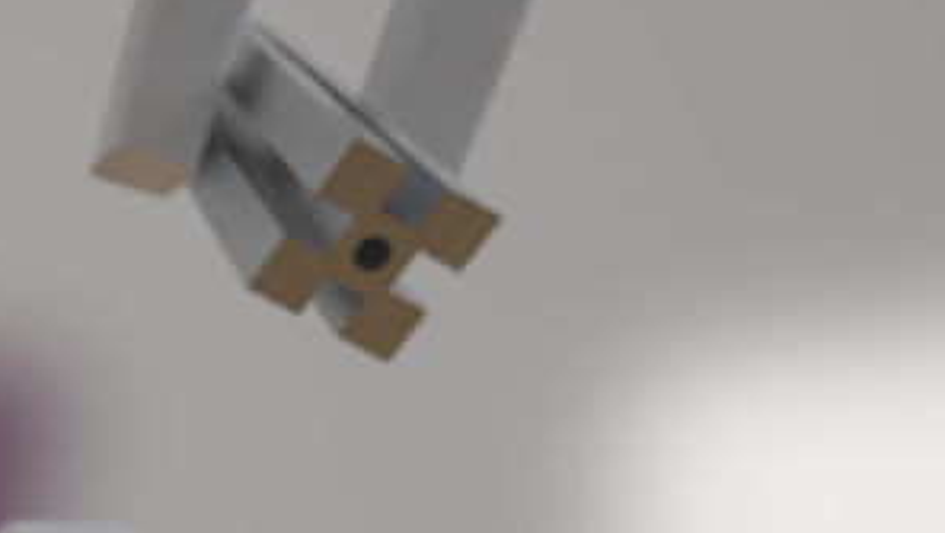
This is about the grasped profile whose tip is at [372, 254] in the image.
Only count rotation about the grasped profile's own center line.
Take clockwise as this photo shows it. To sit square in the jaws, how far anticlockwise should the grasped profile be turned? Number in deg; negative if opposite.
11
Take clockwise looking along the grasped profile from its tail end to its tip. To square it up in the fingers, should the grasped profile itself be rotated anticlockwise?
No
